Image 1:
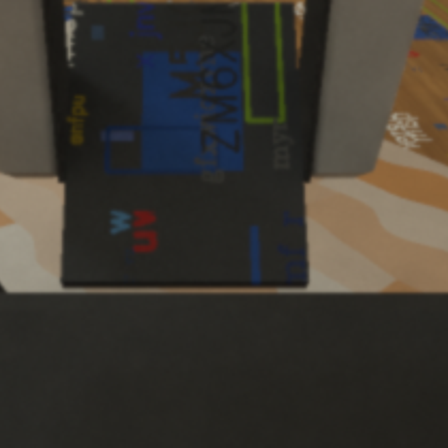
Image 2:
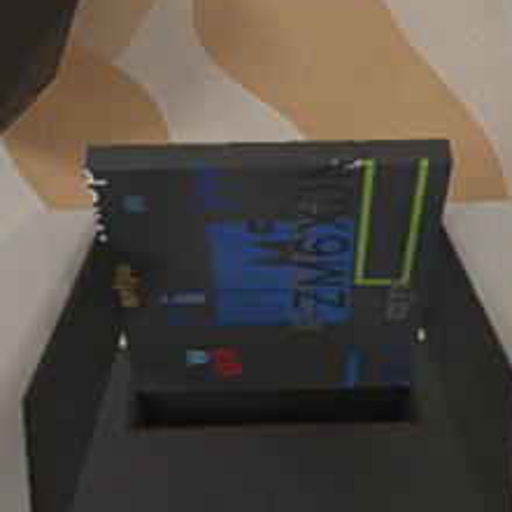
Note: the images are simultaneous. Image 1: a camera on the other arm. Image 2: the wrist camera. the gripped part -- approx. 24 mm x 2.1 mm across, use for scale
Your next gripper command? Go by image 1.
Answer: It's lined up and straight, so push it straight in.

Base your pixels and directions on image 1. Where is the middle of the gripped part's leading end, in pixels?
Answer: (184, 286)

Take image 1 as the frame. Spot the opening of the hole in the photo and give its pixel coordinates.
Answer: (185, 329)

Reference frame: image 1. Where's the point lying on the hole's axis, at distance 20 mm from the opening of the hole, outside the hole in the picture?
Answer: (184, 140)

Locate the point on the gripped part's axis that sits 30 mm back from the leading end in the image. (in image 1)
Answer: (183, 22)

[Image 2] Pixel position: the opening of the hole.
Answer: (273, 400)

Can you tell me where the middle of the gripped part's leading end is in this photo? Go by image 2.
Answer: (273, 379)

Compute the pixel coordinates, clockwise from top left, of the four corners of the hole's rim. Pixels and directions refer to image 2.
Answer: (135, 383), (410, 377), (416, 418), (131, 425)

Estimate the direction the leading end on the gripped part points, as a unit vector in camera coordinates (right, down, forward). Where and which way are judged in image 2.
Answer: [0.00, 0.71, 0.70]

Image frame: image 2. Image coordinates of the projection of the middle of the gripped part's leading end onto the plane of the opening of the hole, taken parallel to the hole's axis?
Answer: (273, 400)

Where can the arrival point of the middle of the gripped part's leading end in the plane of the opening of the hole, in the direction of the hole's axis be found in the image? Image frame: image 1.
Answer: (185, 329)
